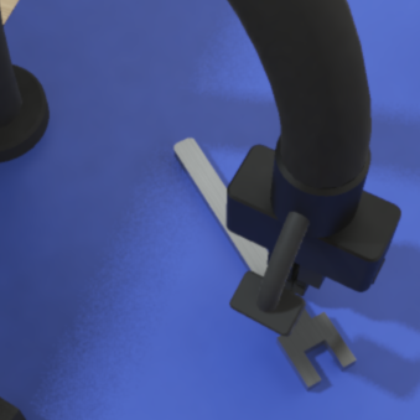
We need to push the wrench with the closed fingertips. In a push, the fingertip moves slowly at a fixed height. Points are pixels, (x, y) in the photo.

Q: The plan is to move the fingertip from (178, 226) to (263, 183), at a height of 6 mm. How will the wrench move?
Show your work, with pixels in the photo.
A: In the photo, it goes mostly right.
The center of mass is at (259, 263).
The push's line passes above the center of mass.
Pushing right, above the center of mass, turns it clockwise.
Answer: It slides, and turns clockwise by about 30° (seen from above).
